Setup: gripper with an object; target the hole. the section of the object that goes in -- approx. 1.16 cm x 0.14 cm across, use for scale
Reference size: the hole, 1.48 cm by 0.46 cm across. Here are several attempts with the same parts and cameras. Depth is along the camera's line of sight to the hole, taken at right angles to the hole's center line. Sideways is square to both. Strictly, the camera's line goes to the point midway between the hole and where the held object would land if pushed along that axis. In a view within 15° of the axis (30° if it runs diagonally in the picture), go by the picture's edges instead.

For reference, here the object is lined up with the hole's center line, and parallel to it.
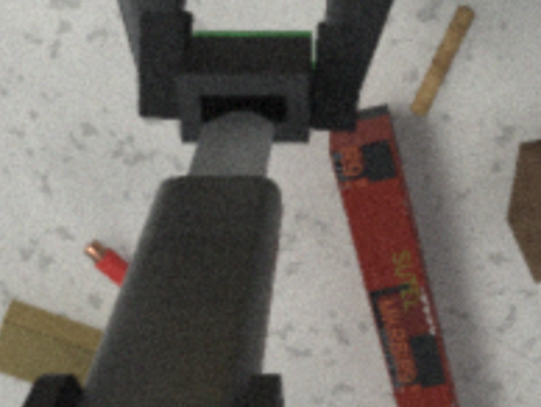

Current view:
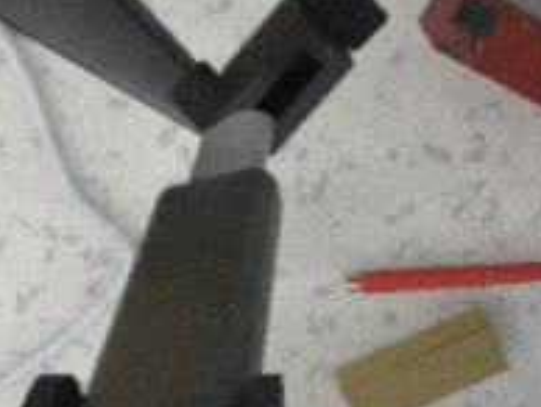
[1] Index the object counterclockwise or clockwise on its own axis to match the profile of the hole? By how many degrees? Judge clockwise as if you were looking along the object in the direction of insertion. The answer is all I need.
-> counterclockwise, 34°
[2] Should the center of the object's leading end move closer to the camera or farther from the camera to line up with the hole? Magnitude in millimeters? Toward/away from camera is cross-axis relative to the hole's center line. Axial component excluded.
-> closer, 0.7 mm
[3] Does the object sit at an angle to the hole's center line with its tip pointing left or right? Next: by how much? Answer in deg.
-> right, 5°
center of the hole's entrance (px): (286, 90)

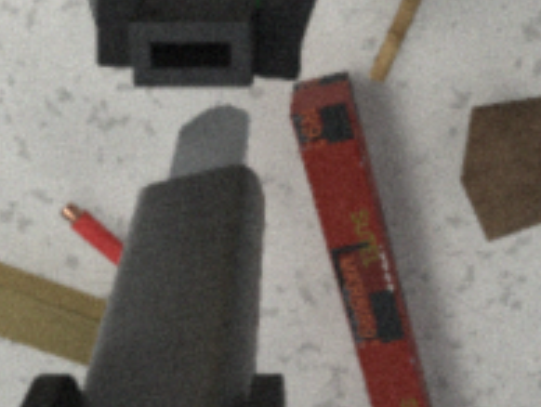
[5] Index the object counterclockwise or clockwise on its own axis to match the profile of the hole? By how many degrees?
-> clockwise, 13°
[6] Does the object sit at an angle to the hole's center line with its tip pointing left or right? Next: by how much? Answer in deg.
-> left, 2°
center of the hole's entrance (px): (190, 55)

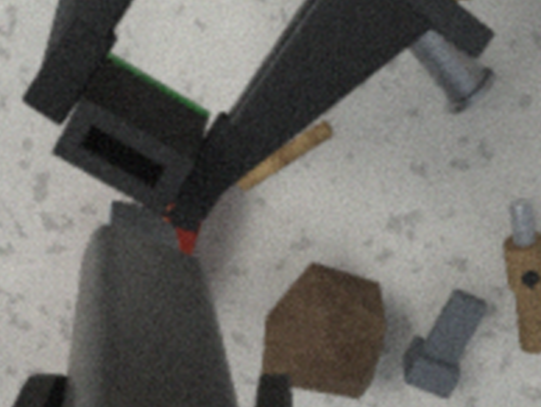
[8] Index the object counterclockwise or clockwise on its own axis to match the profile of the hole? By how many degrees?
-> clockwise, 6°
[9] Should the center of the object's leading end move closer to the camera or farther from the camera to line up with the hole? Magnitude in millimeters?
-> closer, 4.1 mm
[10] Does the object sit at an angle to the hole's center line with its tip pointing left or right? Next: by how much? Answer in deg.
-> left, 4°
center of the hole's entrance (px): (123, 157)
